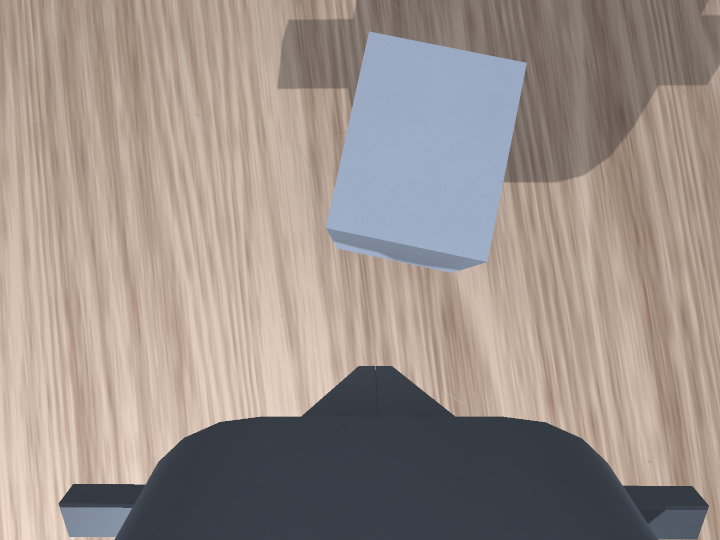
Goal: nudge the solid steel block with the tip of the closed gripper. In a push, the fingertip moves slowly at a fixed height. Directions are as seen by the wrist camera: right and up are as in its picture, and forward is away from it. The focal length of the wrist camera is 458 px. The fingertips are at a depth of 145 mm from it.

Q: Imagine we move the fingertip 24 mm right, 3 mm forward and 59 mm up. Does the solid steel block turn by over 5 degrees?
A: Yes.

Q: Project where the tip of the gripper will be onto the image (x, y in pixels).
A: (448, 186)

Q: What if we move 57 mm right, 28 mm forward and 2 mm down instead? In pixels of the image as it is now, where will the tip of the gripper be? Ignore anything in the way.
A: (524, 361)

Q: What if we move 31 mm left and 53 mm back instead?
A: (232, 430)
